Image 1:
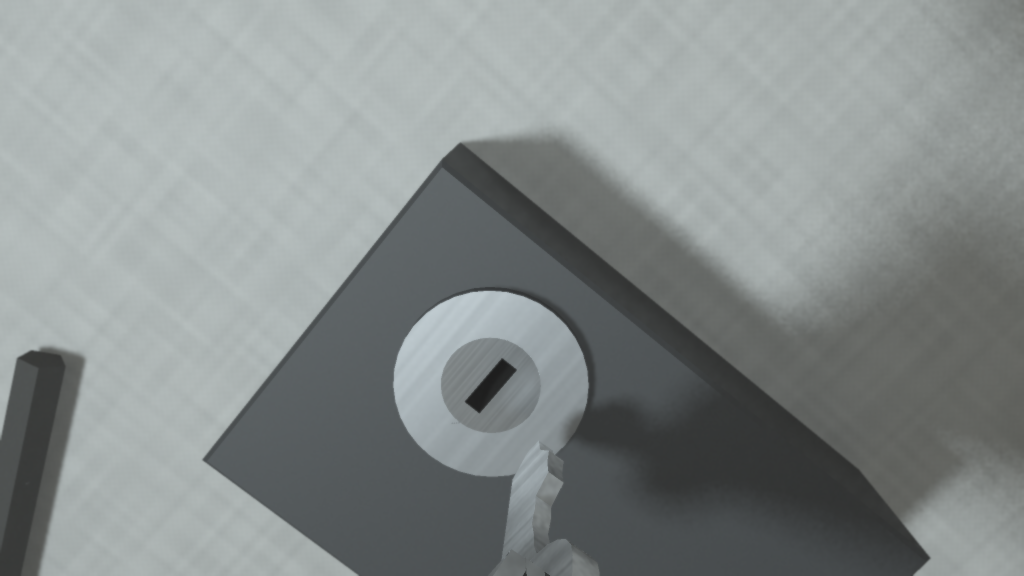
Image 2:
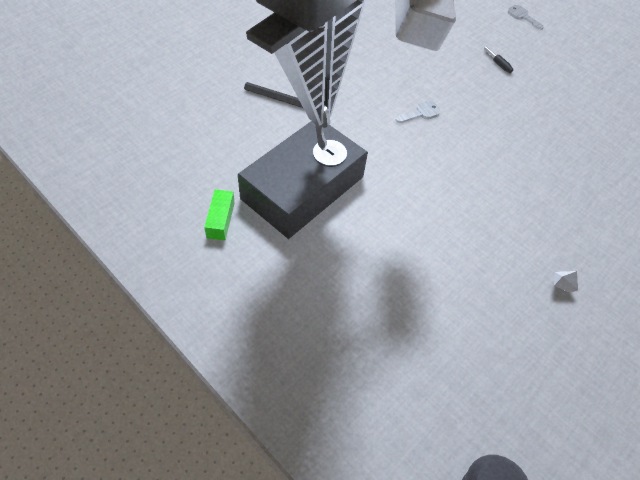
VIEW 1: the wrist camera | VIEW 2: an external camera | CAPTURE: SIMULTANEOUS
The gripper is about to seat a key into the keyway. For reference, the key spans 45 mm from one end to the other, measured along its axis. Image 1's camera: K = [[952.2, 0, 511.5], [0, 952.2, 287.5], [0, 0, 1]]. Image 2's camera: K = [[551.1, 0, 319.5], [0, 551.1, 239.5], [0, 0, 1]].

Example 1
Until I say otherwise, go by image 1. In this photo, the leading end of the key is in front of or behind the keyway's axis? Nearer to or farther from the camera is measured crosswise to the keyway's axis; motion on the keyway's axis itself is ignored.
behind
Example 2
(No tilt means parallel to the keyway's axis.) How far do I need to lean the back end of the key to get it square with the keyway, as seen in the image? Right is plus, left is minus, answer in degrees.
3°
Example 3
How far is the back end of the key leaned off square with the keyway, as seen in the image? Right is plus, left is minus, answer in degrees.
-3°
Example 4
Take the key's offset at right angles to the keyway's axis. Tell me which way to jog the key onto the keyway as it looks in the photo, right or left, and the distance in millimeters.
Left, 7.2 millimeters
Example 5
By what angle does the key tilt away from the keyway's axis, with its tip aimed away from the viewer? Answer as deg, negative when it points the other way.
-10
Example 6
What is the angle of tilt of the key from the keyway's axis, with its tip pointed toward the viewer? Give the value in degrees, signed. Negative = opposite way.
10
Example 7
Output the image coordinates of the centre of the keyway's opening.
(490, 385)
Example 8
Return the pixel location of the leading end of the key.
(540, 451)
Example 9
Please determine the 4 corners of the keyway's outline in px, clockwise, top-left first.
(502, 357), (517, 369), (479, 413), (464, 401)
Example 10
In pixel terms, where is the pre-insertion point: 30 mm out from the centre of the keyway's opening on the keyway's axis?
(477, 475)
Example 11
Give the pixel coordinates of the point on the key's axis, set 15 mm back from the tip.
(533, 521)
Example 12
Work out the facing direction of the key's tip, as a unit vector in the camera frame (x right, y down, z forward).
[0.08, -0.38, 0.92]
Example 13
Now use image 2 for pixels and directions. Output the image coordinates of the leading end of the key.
(323, 149)
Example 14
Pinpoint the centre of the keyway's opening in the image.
(330, 152)
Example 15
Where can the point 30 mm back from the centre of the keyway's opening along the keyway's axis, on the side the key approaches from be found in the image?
(332, 125)
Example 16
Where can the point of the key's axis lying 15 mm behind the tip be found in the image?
(321, 135)
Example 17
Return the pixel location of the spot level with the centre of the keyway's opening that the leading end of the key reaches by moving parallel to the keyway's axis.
(322, 157)
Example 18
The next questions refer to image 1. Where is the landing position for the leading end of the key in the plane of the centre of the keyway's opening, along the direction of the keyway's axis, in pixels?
(539, 423)
